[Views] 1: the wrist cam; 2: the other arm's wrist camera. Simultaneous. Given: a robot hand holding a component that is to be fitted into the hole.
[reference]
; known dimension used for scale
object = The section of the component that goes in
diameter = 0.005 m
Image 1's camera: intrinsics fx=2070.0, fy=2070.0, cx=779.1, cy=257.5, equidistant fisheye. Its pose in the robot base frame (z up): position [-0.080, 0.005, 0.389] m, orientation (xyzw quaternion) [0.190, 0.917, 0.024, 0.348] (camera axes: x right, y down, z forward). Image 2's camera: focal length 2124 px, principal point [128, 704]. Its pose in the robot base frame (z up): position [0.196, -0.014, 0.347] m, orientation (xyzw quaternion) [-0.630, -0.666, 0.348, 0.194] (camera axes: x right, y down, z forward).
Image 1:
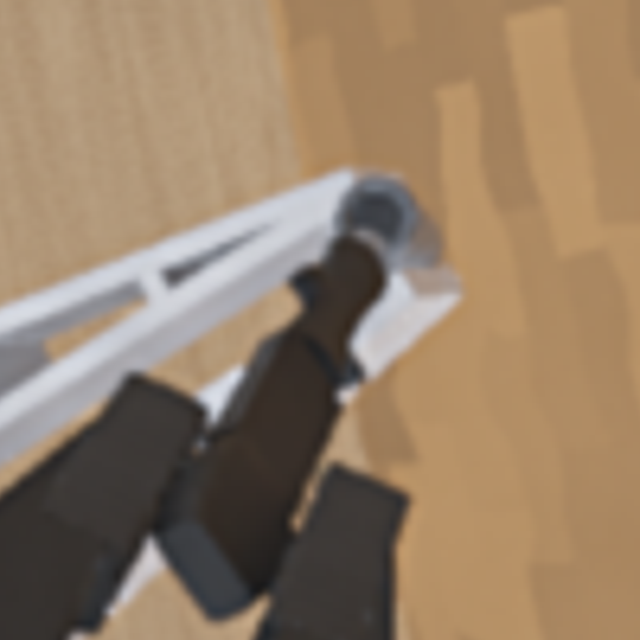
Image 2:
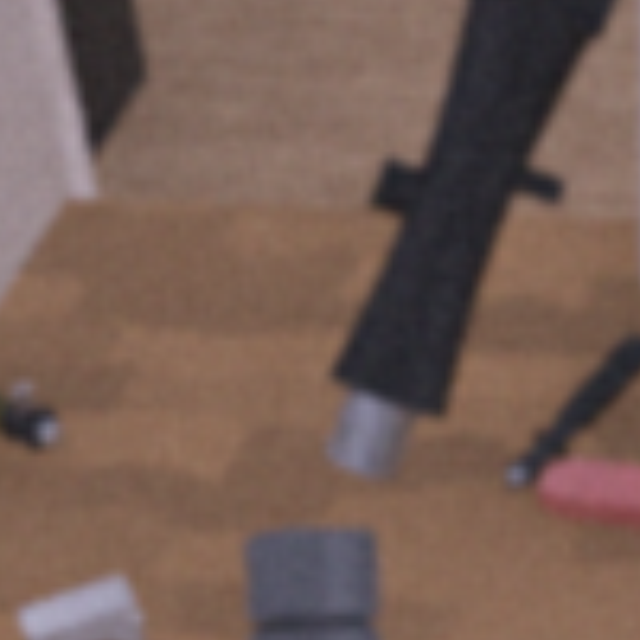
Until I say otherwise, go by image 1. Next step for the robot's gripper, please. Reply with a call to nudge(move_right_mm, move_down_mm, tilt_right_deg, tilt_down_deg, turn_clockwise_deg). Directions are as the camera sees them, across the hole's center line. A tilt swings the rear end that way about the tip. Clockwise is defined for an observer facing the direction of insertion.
nudge(0.5, -4.1, 2, -27, 0)
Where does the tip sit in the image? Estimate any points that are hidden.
[364, 253]
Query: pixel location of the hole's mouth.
[375, 218]
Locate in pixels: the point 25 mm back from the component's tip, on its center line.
[315, 349]
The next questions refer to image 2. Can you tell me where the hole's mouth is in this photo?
[310, 533]
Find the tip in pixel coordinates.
[359, 467]
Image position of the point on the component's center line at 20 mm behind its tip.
[470, 175]
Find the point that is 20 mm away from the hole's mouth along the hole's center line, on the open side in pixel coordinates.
[300, 240]
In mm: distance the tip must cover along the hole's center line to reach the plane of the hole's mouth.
4.0 mm
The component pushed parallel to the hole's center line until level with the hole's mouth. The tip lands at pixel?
[361, 528]
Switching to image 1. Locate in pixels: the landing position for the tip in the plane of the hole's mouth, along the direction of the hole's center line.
[369, 257]
